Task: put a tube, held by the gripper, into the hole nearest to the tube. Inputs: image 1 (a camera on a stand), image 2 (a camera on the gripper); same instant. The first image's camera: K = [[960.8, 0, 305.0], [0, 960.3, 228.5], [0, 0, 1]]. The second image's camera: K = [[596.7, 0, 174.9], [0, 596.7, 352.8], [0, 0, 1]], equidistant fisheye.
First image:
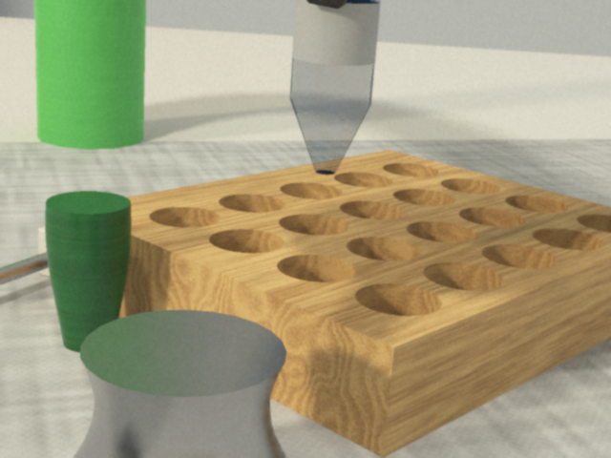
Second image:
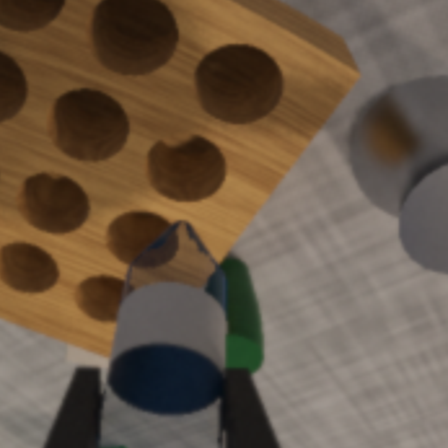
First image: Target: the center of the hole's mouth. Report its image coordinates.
(317, 267)
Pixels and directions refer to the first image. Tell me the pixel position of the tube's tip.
(325, 172)
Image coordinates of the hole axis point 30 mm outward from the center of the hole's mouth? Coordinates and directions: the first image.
(326, 143)
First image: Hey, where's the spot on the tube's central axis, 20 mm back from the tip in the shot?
(331, 84)
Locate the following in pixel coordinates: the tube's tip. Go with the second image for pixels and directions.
(181, 229)
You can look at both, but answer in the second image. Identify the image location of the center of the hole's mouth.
(185, 169)
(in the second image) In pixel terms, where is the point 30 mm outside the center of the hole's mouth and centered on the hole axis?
(175, 251)
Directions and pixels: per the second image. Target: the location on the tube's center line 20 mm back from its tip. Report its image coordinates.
(174, 299)
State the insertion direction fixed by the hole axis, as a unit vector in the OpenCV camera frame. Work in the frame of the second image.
[0.07, -0.76, 0.64]
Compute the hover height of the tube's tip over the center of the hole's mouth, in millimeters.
23.4
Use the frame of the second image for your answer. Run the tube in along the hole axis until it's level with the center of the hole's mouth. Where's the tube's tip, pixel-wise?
(188, 167)
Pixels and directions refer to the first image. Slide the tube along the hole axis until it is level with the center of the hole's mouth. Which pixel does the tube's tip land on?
(318, 269)
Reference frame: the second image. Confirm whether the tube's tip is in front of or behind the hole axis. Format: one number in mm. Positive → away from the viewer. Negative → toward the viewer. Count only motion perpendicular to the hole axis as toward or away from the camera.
-0.5
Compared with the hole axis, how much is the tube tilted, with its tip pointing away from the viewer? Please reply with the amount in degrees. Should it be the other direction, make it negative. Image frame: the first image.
0
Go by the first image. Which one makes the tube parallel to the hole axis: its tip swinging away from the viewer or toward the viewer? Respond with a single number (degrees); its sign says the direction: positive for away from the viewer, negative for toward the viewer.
0
